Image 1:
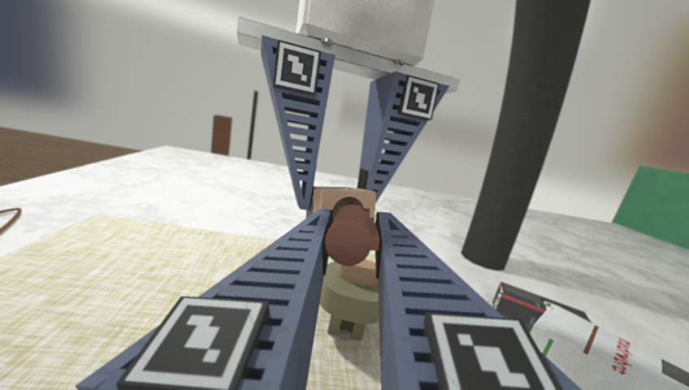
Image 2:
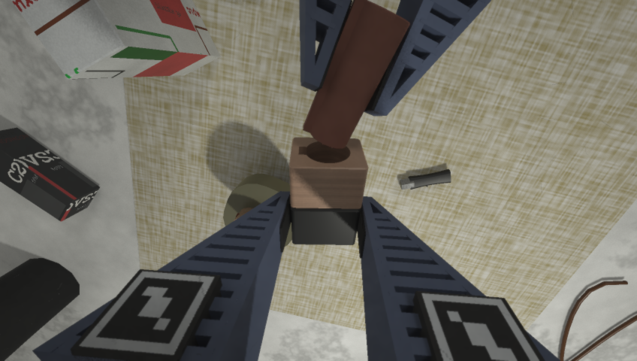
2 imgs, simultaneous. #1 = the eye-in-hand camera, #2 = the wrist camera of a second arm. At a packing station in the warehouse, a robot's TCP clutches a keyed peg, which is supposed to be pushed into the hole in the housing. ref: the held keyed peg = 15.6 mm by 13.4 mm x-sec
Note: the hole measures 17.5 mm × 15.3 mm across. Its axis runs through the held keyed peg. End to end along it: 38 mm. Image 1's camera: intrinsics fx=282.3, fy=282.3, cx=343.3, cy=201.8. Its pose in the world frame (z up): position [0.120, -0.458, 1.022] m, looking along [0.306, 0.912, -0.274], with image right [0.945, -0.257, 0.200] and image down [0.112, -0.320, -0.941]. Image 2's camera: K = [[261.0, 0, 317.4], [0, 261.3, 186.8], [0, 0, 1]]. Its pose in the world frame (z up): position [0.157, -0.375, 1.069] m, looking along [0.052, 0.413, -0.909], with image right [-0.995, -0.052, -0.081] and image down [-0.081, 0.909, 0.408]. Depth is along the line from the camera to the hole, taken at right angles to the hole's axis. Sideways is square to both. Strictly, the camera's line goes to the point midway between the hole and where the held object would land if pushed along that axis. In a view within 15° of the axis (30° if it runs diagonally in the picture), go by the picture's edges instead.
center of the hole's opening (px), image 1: (348, 214)
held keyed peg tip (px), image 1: (352, 220)
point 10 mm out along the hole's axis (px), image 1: (356, 217)
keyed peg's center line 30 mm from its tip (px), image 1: (349, 237)
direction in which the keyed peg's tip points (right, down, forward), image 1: [0.06, -0.11, 0.99]
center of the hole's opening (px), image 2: (327, 151)
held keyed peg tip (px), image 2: (327, 137)
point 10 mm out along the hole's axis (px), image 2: (329, 123)
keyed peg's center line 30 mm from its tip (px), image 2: (371, 43)
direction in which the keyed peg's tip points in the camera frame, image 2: [-0.38, 0.75, 0.54]
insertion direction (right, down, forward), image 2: [-0.03, 0.79, 0.61]
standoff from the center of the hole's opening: 4.0 mm
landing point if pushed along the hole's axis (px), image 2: (326, 148)
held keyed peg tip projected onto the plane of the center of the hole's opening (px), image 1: (349, 218)
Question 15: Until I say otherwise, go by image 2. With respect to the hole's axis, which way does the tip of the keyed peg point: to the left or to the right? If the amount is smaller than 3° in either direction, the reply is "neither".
left
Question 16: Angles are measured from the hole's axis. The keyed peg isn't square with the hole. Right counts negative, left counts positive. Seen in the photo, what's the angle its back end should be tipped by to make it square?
20°
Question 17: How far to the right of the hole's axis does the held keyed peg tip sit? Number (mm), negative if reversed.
-0.3
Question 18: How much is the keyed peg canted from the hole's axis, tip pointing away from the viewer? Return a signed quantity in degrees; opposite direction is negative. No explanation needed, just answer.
-3
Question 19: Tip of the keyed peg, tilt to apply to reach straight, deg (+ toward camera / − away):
-3°
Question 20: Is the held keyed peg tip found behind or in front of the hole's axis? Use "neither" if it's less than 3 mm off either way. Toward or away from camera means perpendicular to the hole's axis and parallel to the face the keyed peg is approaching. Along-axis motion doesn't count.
neither
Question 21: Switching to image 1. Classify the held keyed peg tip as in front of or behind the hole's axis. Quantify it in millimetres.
behind, 1.0 mm
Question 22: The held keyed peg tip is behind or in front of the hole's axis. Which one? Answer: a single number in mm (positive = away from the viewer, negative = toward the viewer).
1.0
